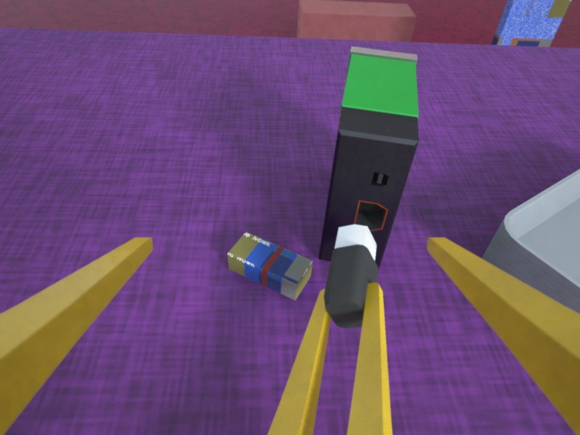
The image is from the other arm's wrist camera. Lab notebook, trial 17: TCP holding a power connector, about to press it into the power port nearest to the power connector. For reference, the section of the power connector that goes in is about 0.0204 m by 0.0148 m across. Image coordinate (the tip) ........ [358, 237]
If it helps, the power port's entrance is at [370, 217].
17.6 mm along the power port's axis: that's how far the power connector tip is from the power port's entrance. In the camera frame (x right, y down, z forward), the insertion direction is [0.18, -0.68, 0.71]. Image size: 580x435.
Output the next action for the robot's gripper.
Swing the power connector's tail end 2.2° right, pivoting on its tip. Twist it 30.0° clockwise, as seen from its tail end. Move the power connector 5 mm right and 1 mm to the far side. Then guide it straight in.

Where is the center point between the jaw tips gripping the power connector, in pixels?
[350, 288]

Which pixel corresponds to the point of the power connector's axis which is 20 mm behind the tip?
[354, 266]

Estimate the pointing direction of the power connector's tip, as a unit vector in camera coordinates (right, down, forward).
[0.22, -0.69, 0.70]

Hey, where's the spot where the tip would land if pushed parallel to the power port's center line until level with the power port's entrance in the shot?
[360, 215]

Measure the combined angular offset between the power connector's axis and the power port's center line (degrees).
2.3°
